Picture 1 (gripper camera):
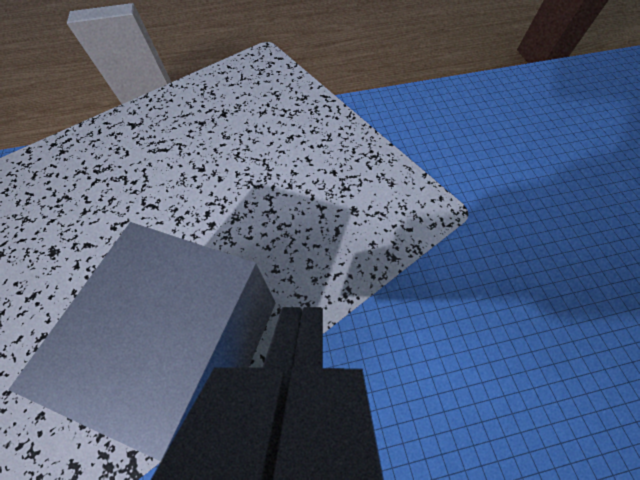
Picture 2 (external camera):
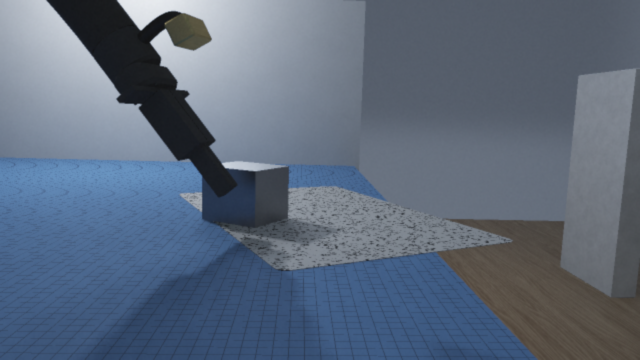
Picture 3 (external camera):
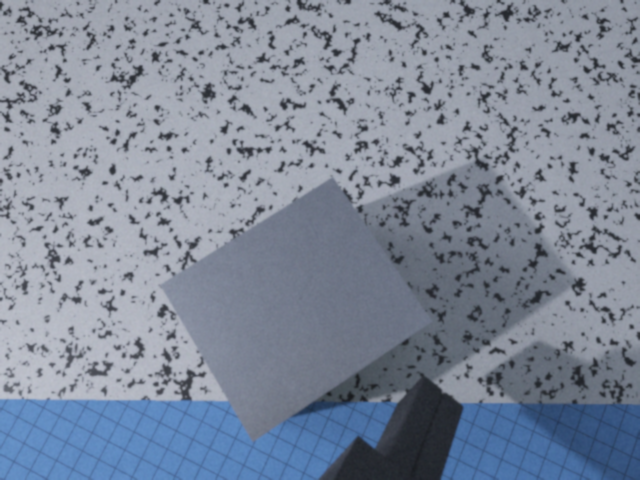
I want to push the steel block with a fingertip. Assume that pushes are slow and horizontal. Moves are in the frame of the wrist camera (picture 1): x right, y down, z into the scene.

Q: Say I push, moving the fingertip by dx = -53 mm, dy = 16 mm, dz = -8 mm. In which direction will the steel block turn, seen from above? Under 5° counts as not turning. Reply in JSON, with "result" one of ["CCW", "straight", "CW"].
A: {"result": "CW"}

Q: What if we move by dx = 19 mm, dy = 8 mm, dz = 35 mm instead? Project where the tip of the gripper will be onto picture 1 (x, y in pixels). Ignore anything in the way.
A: (340, 323)
